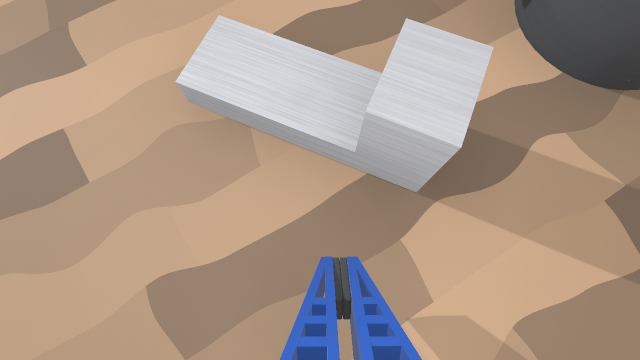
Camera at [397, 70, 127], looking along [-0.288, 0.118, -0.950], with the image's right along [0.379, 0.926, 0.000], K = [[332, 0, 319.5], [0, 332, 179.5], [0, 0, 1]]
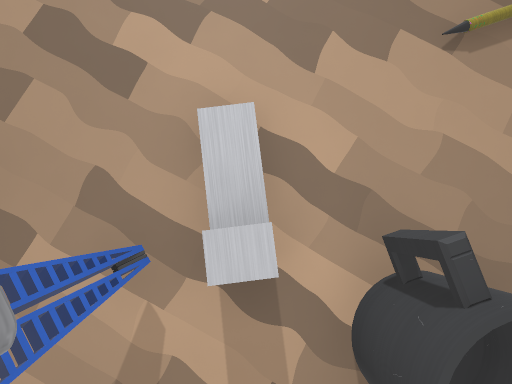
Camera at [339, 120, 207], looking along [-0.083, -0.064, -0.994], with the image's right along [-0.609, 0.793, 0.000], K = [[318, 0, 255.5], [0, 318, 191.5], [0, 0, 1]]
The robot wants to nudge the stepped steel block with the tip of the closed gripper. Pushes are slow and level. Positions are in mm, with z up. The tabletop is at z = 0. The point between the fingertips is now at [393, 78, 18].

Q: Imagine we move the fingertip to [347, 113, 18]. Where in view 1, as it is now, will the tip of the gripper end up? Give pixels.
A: [375, 111]

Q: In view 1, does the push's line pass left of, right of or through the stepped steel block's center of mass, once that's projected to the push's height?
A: Right of it

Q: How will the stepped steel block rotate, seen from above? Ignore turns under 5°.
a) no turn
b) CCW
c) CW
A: b

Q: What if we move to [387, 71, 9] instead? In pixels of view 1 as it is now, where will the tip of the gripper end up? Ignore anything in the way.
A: [309, 258]

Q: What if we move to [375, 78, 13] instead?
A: [317, 217]
